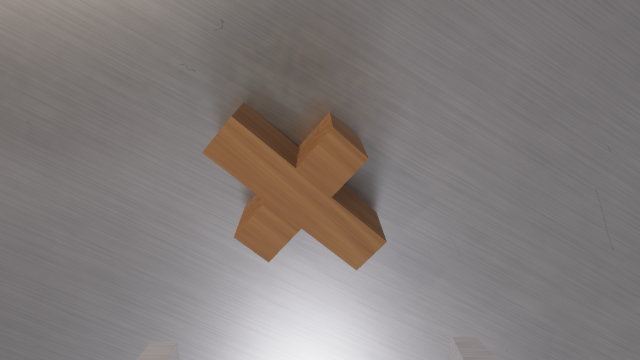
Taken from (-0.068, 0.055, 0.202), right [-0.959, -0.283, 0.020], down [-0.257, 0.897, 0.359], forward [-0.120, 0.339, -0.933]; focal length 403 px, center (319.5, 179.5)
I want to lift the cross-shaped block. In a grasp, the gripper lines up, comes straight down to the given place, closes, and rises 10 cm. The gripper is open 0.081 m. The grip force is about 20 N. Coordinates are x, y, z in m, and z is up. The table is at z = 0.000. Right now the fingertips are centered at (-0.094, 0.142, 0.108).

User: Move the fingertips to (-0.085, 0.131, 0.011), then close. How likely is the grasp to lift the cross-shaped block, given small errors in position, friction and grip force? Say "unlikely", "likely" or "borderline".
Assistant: likely
